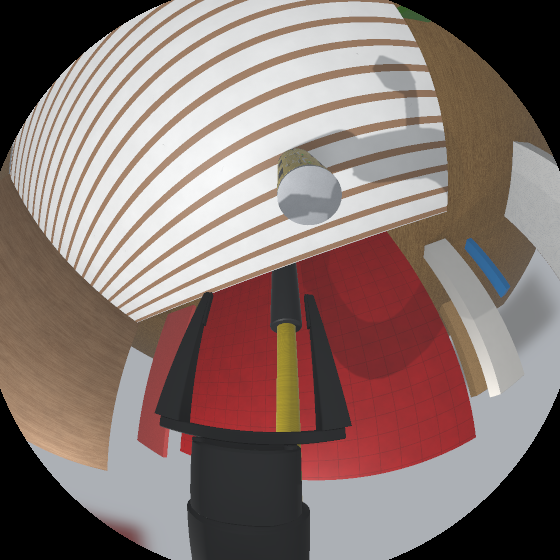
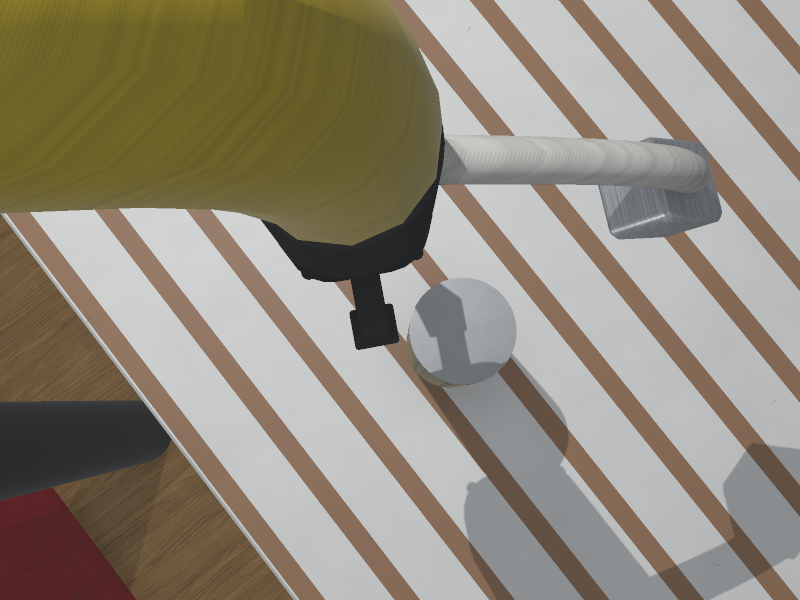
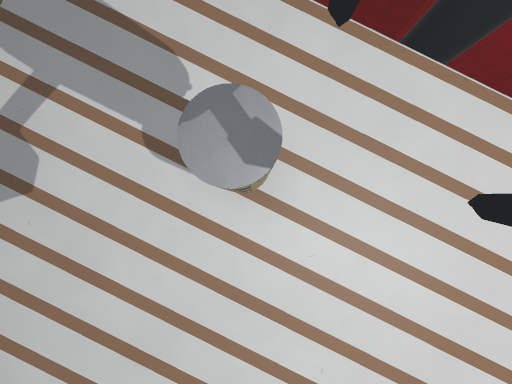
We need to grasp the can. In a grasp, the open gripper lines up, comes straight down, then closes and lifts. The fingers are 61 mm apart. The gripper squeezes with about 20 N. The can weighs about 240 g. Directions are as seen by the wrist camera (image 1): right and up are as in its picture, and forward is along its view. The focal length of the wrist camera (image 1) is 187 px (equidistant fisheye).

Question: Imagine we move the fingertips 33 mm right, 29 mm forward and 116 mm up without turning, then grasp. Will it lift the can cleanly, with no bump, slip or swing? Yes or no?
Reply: No
